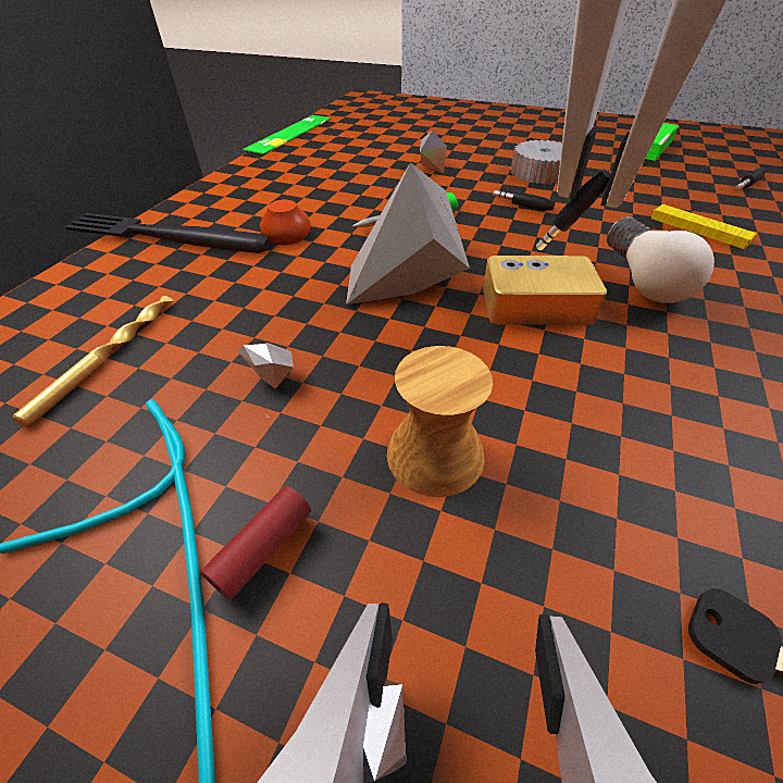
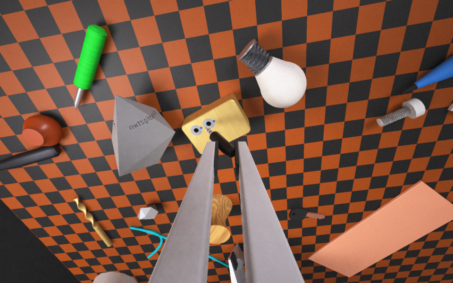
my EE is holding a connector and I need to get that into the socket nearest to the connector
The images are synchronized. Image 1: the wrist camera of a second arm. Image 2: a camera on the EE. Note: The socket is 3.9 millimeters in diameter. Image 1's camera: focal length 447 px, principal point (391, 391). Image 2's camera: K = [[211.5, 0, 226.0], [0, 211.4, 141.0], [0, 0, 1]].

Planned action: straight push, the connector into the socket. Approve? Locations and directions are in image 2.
No. Swing the connector's back end 27 degrees to the left and 7 degrees away from the viewer, pivoting on its tip. Shift the connector 1 mm to the right. Then guide it straight in.
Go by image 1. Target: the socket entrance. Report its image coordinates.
(536, 264)
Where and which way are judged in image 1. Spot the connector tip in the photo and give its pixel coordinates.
(538, 247)
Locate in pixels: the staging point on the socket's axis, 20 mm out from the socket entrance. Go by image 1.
(546, 223)
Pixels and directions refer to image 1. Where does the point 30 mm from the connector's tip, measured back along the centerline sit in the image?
(588, 194)
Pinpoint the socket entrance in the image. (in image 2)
(208, 123)
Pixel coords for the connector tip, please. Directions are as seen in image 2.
(206, 128)
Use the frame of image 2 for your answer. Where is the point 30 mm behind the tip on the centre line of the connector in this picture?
(224, 146)
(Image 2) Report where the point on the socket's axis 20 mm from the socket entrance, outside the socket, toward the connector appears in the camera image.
(206, 135)
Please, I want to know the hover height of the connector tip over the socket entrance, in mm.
8 mm
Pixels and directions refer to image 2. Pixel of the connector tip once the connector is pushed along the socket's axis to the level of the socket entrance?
(207, 123)
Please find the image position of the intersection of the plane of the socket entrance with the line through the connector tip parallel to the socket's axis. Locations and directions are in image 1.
(534, 264)
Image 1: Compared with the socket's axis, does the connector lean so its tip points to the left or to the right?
Left
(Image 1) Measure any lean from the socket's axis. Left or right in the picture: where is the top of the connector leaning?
Right
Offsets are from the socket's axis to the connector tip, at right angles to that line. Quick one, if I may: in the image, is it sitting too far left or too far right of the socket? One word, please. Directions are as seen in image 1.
left
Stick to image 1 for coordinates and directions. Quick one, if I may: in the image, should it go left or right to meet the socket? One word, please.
right
